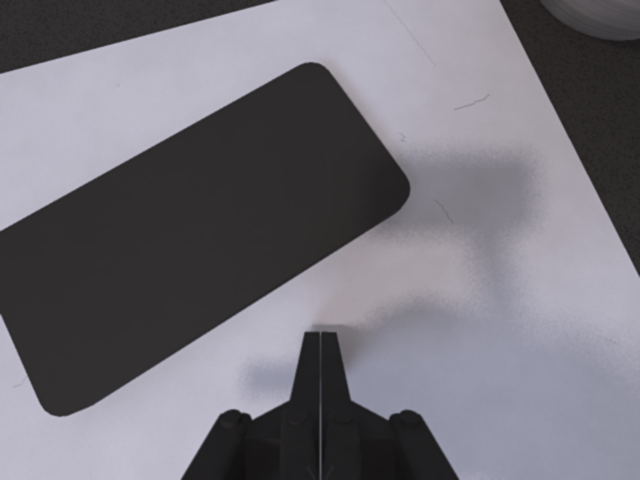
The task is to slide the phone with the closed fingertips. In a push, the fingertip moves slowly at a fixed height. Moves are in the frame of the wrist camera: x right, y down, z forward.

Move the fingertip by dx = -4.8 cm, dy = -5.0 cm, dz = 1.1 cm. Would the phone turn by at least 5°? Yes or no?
No

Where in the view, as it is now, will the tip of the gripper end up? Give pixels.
(202, 225)

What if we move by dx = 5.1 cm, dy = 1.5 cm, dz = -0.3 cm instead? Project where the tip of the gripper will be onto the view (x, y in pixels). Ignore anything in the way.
(459, 398)
